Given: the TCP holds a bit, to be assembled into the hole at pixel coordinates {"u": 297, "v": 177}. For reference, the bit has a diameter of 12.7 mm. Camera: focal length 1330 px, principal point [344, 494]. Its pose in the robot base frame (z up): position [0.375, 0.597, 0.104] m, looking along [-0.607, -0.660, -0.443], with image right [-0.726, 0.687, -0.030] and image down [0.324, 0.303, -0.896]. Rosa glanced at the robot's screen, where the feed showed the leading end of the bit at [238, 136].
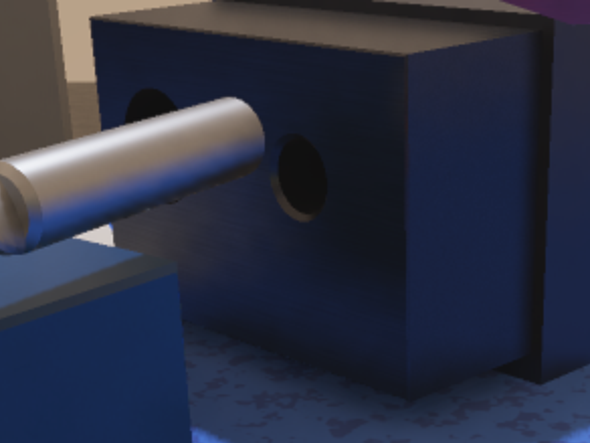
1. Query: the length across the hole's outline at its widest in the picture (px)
77
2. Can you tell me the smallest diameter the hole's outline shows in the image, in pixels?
48
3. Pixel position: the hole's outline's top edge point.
[289, 139]
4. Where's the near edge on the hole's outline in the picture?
[321, 173]
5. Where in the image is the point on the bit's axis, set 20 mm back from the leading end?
[158, 161]
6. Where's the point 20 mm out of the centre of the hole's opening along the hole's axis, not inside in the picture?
[211, 198]
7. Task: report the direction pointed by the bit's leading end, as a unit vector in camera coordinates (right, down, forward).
[0.55, -0.39, 0.74]
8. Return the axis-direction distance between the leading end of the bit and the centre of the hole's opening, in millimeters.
21.5
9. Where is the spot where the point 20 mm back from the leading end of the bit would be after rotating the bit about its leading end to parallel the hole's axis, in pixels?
[137, 156]
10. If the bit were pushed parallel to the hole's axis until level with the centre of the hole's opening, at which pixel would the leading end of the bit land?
[334, 116]
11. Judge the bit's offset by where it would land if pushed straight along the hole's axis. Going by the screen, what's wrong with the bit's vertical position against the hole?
It's high
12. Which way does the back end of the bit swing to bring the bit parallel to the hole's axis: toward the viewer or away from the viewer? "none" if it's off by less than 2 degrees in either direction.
away
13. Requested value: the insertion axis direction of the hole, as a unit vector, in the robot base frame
[-1.00, 0.00, 0.00]
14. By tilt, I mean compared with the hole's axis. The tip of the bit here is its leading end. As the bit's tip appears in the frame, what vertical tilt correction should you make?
Tip tilted down
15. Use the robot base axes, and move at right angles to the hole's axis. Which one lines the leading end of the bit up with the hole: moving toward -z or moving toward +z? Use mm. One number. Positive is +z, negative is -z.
-12.2
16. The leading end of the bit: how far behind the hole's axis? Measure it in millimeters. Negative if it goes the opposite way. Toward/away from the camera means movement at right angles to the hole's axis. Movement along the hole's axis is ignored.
-13.3
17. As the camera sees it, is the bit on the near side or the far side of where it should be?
the near side
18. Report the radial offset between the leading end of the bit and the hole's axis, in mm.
16.0
